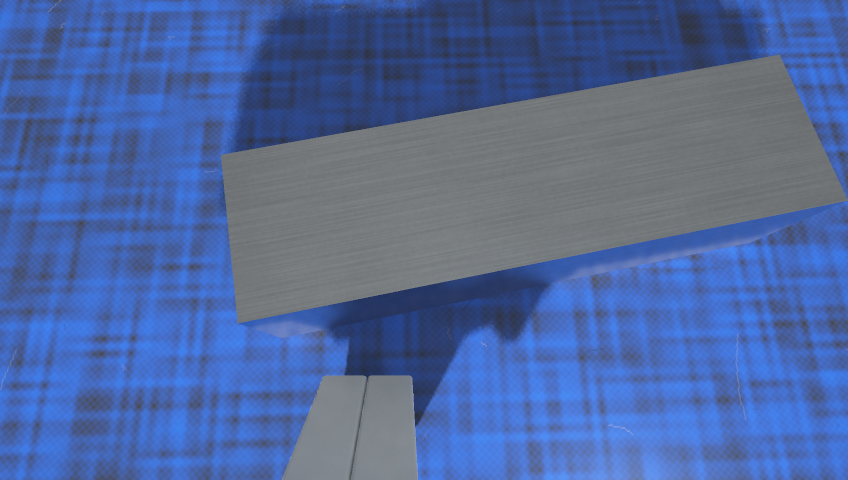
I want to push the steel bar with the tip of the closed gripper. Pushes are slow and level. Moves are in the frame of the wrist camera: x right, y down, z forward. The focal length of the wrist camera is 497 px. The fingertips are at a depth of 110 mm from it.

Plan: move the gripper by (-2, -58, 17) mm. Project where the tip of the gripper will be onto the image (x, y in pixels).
(367, 167)

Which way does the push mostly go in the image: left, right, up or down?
up

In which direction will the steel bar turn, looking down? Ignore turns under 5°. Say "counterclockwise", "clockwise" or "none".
clockwise
